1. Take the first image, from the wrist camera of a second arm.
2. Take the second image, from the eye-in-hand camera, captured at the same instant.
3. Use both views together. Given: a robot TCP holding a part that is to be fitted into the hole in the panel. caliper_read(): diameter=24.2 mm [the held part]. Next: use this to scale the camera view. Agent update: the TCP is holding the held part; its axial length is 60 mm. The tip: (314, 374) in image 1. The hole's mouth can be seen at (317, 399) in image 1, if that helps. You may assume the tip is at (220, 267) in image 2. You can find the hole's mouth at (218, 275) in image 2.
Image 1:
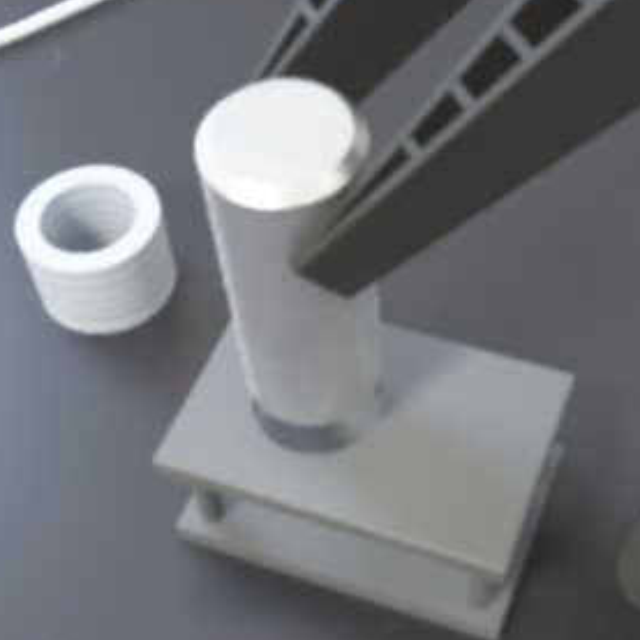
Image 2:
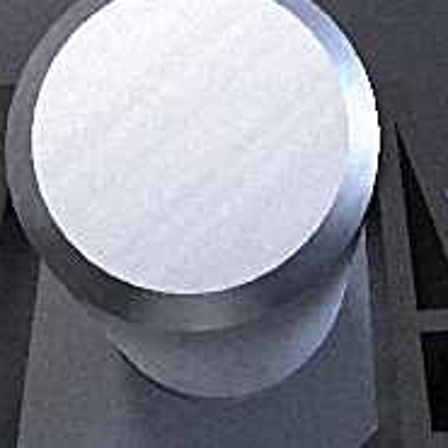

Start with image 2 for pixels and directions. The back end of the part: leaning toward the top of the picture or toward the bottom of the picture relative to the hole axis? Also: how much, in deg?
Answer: Up, 1°
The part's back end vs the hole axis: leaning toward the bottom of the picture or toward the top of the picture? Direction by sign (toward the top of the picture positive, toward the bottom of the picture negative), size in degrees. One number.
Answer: +1
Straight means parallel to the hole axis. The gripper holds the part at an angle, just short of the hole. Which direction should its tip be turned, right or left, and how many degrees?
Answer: Left, 3 degrees
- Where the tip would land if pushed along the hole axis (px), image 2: (219, 276)
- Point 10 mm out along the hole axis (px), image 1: (313, 367)
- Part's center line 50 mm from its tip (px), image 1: (287, 182)
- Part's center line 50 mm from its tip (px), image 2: (198, 163)
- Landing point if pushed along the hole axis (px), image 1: (317, 398)
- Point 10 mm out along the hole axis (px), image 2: (219, 263)
